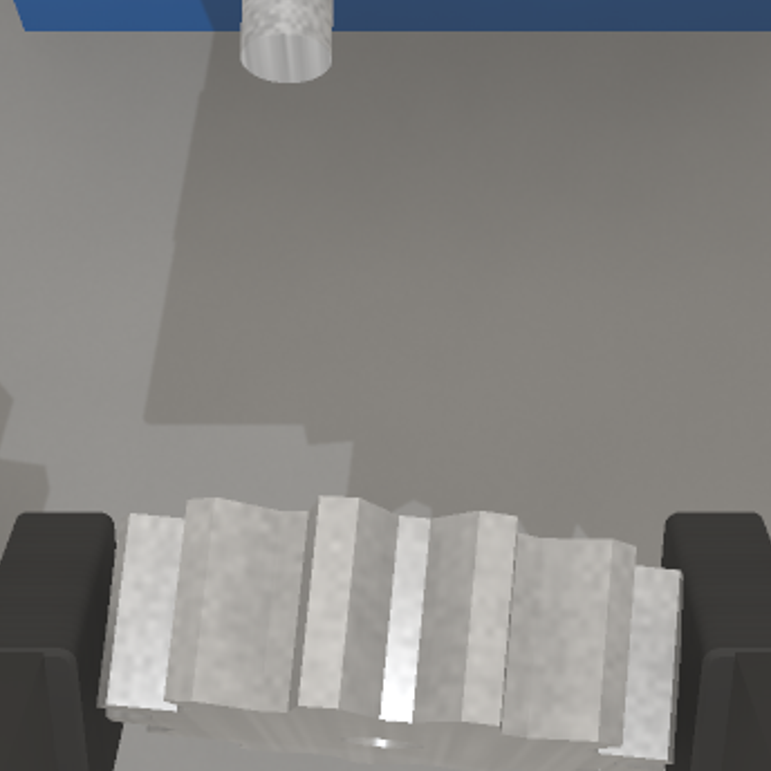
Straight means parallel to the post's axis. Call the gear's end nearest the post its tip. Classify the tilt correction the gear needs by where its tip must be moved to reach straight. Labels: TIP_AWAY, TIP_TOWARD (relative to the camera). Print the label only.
TIP_AWAY
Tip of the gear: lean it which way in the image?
Left
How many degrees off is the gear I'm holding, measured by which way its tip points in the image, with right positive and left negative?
5°
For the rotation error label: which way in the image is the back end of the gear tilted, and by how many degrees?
Left, 5°
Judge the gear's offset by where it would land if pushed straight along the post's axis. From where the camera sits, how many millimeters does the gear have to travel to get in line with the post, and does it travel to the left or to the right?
9.4 mm, to the left
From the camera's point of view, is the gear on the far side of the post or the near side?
The far side
